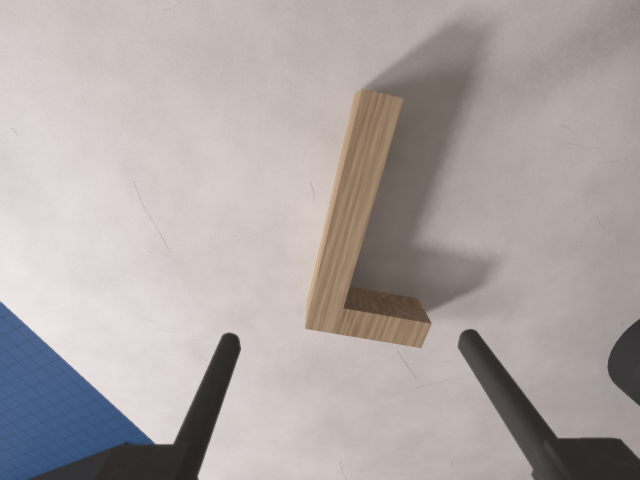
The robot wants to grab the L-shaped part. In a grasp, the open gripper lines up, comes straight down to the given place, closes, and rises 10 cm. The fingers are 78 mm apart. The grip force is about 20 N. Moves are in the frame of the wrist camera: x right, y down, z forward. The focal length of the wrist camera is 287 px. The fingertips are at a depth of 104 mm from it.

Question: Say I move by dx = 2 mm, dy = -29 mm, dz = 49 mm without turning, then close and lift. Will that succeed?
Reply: Yes
